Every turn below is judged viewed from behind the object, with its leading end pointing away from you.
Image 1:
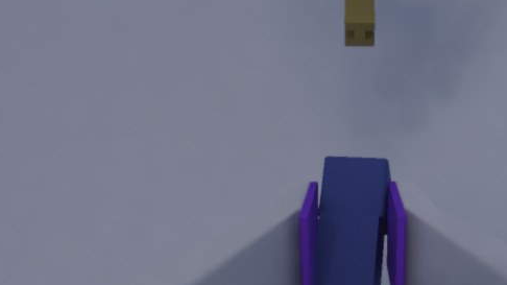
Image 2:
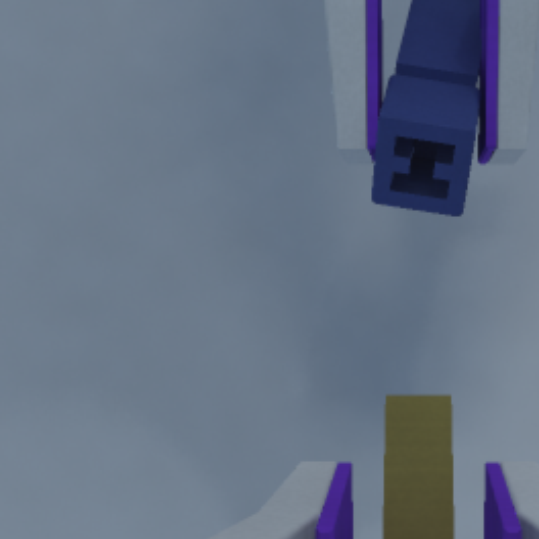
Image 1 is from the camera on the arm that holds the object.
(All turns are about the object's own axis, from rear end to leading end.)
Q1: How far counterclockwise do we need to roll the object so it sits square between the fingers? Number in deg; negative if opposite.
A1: -6.8
